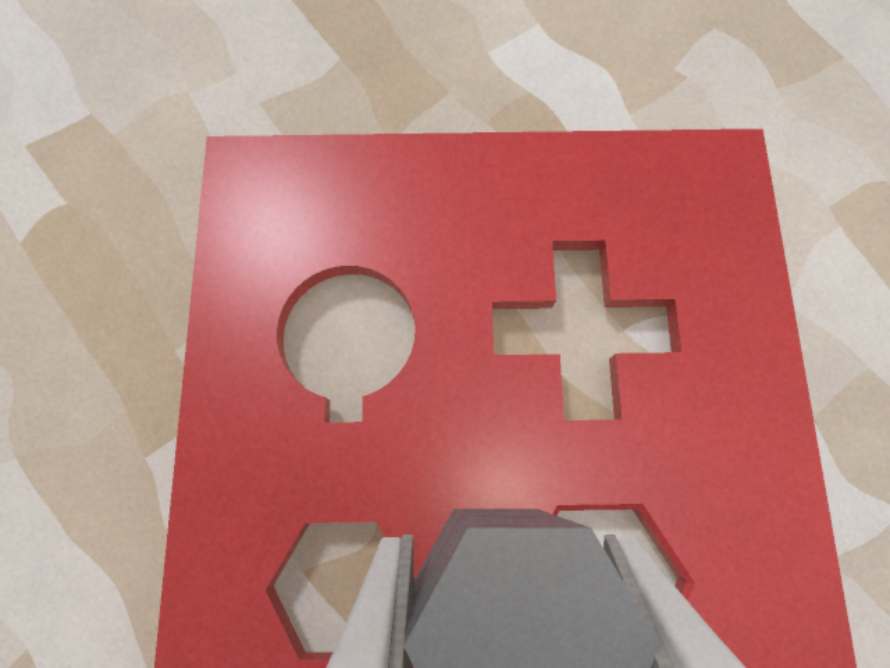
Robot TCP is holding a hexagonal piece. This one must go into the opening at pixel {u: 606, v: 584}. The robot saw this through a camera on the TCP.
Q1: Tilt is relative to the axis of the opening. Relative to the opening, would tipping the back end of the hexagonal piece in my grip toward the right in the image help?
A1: No

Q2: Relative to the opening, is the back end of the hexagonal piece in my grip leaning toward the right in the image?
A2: Yes

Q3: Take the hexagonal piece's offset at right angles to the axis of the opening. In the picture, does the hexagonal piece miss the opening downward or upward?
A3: It misses upward in the picture.

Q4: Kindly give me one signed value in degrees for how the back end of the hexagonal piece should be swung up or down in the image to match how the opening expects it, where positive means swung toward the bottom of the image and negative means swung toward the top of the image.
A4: -2°

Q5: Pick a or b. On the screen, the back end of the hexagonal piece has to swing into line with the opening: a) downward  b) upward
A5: b

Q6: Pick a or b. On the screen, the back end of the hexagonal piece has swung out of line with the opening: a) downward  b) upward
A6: a

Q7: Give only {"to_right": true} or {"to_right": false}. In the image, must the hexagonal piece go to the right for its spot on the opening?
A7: {"to_right": true}
